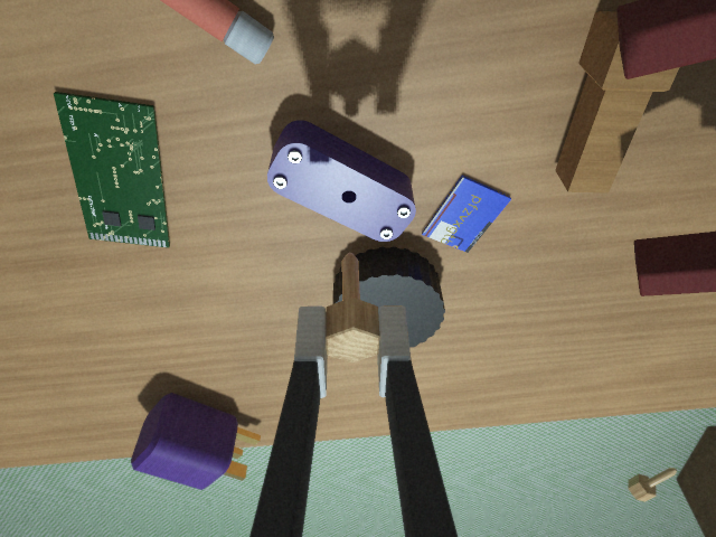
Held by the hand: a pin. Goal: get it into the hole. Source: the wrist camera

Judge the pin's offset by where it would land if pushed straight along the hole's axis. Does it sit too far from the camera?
Yes.
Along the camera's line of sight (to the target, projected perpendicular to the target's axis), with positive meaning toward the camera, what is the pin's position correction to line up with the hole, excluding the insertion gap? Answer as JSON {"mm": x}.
{"mm": 2}
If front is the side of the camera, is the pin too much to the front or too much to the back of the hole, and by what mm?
Too much to the back, 2 mm.
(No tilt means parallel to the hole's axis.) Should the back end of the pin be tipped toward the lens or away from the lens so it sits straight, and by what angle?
Toward the lens, 5°
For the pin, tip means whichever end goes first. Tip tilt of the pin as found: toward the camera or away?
As found, the tip is tilted 5° toward the camera.
